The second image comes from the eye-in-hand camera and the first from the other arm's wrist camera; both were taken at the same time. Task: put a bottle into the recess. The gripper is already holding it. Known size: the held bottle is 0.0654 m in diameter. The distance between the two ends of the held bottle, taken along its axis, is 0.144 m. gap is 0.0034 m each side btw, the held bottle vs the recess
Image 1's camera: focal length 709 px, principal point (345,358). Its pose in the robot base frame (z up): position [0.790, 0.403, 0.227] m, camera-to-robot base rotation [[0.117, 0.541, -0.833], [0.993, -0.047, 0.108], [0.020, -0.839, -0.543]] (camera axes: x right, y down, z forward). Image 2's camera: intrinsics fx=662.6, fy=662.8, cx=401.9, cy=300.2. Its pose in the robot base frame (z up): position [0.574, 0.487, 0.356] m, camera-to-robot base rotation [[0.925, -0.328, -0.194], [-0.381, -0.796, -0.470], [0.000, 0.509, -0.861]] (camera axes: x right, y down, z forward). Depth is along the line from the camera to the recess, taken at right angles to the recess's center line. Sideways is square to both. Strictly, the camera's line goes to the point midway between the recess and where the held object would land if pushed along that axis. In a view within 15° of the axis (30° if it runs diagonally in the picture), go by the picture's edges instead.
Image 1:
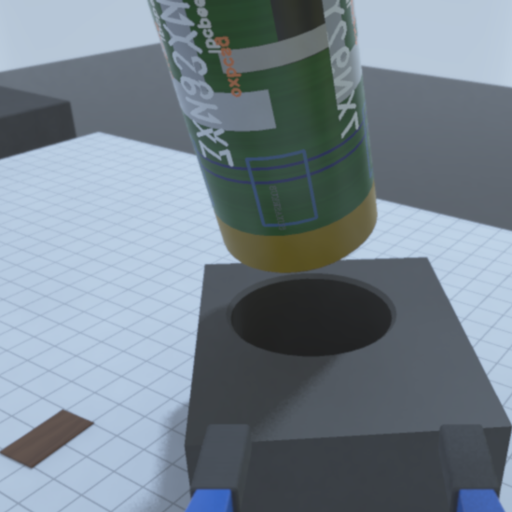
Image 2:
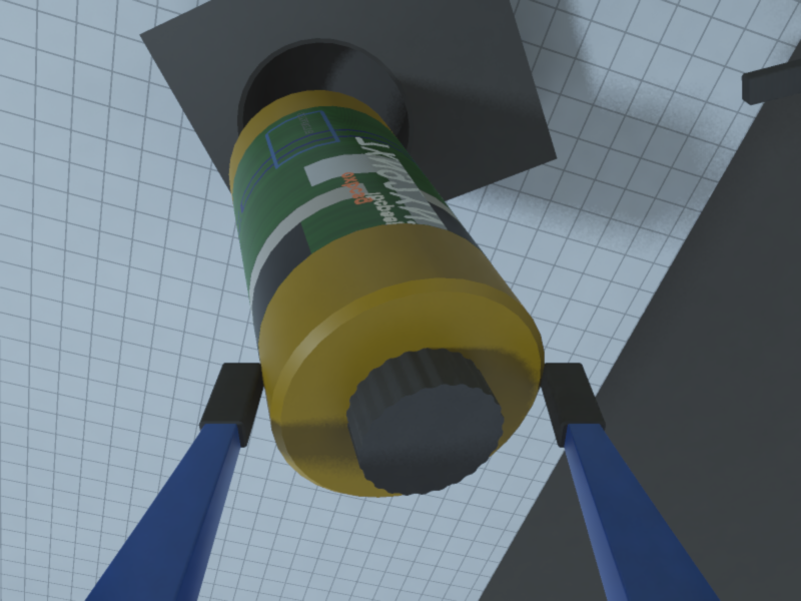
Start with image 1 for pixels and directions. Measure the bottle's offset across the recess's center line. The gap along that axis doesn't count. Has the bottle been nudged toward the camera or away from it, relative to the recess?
Away from it
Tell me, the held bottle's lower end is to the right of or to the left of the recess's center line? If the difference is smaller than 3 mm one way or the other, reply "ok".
Left
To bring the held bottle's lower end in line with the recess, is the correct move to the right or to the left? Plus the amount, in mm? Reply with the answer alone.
4.4 mm right
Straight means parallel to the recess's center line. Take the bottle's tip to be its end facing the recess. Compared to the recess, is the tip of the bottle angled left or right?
Right.
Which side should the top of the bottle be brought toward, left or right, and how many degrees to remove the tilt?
Right, 9°
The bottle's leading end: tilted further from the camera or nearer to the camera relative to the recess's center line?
Further
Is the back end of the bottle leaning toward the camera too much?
Yes
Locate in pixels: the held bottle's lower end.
(300,224)
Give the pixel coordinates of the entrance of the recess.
(311,310)
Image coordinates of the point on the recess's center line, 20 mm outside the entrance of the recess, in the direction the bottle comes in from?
(311,270)
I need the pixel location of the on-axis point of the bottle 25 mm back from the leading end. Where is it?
(289,173)
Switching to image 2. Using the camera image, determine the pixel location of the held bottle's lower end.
(316,174)
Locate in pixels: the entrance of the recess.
(325,131)
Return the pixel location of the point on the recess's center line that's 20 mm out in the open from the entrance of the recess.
(321,145)
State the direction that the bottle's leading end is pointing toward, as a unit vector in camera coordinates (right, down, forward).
[-0.28, -0.55, 0.79]
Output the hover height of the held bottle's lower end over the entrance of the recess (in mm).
40.3
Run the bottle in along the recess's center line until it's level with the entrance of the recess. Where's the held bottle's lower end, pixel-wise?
(326,142)
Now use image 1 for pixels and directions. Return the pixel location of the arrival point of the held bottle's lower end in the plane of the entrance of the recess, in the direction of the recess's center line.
(301,309)
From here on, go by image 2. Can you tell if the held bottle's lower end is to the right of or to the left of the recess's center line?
Right
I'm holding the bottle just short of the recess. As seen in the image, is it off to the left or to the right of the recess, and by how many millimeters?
To the right, 1.8 mm
